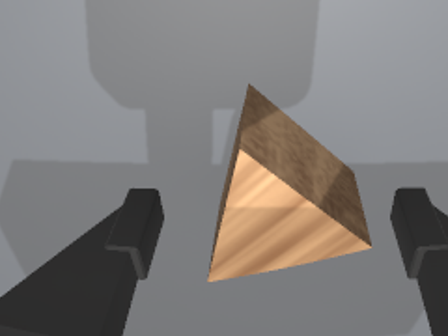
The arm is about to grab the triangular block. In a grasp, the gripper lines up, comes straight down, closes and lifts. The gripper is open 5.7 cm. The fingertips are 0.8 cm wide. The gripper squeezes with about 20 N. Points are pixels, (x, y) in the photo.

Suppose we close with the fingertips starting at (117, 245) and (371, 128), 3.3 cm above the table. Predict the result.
The fingers miss it, and close on air.
